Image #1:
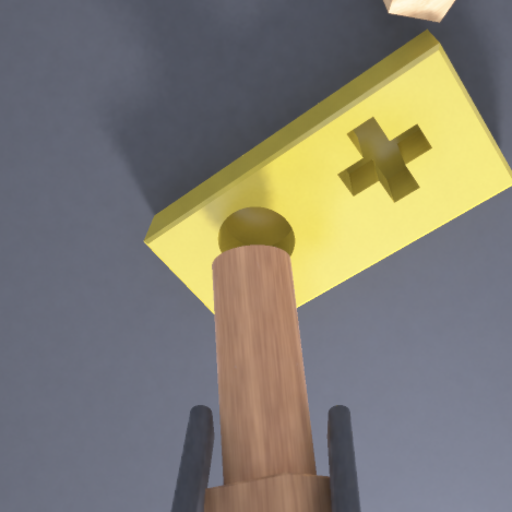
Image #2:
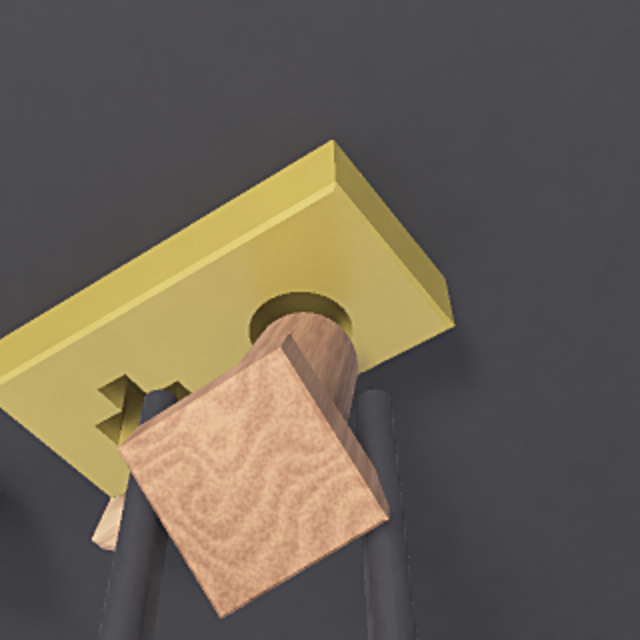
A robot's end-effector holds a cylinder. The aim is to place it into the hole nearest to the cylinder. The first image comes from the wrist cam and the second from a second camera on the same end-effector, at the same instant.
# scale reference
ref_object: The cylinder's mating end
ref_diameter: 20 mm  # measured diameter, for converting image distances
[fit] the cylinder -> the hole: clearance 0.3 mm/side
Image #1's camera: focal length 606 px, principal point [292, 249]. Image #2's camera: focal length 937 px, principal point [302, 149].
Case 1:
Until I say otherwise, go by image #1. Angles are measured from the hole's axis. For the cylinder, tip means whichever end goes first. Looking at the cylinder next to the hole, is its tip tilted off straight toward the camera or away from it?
Its tip is tilted off toward the camera.
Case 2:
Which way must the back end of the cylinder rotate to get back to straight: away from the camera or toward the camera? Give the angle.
Toward the camera, 30°
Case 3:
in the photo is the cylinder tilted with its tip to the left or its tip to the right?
left
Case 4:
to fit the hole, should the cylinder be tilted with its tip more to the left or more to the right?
right
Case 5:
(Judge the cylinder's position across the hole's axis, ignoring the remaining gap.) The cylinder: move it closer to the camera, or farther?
Closer
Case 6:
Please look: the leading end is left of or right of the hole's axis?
Left
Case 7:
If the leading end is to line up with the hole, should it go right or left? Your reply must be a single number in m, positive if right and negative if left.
0.0007
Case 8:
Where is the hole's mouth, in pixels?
[256, 241]
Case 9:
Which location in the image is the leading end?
[251, 263]
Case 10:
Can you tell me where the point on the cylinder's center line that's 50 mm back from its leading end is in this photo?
[269, 471]
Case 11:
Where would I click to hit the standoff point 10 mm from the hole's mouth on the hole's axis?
[254, 261]
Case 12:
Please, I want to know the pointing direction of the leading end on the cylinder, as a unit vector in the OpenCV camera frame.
[-0.11, -0.88, 0.46]
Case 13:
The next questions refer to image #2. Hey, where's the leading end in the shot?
[304, 365]
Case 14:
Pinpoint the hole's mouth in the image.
[300, 332]
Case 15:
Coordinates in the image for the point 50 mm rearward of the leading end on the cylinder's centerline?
[265, 451]
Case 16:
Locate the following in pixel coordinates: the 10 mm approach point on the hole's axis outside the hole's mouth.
[300, 368]
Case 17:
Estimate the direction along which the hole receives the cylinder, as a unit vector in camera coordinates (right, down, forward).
[0.00, -0.52, 0.85]
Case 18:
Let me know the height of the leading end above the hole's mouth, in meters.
0.0100 m
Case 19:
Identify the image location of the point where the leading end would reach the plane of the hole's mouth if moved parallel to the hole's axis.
[304, 329]
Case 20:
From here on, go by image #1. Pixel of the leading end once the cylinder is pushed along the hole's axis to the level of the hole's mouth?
[253, 243]
